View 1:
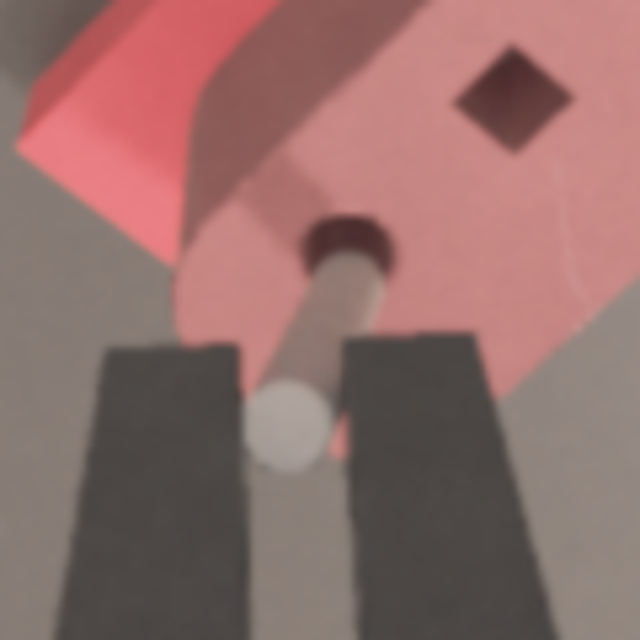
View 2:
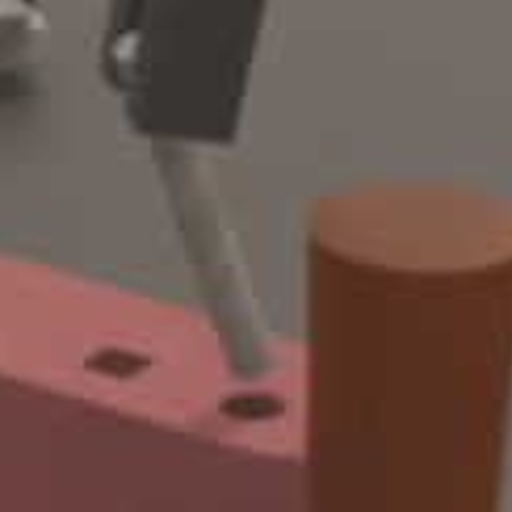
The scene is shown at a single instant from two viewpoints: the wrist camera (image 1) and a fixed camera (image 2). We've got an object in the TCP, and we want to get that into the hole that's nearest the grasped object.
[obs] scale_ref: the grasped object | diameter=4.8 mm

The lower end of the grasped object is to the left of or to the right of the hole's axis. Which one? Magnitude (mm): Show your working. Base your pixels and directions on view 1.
Tip at [348, 287], hole at [347, 257]
Gap along the axis ≈ 3.9 mm
Pushed straight in, it lands at [347, 257]
Its miss has a component of 0.1 px to the right
Scale that way ≈ 14.74 px/mm
Offset = 0.1 / 14.74 = 0.0 mm
=> 0.0 mm

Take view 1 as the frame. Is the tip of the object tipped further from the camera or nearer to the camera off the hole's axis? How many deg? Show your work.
Tip at [348, 287]
30 mm back along its center line: [304, 388]
If it were straight, that would be at [352, 566]
The difference has a component of 157.8 px nearer to the camera
At about 15.01 px/mm, that's 157.8 / 15.01 = 10.5 mm
Its rear end leans asin(10.5 / 30) = 20° that way, so its tip points further from the camera
=> Further, 20 deg

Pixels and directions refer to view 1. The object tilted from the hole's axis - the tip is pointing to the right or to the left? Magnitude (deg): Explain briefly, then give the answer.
Tip at [348, 287]
30 mm back along its center line: [304, 388]
If it were straight, that would be at [352, 566]
The difference has a component of 45.2 px to the left
At about 18.35 px/mm, that's 45.2 / 18.35 = 2.5 mm
Its rear end leans asin(2.5 / 30) = 5° that way, so its tip points to the right
=> Right, 5 deg
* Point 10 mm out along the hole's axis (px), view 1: [348, 336]
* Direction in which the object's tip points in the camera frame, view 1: [0.03, -0.14, 0.99]
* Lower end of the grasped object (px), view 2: [253, 369]
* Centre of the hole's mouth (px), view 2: [251, 404]
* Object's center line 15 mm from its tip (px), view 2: [210, 248]
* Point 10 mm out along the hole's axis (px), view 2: [256, 313]
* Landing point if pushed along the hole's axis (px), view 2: [251, 404]
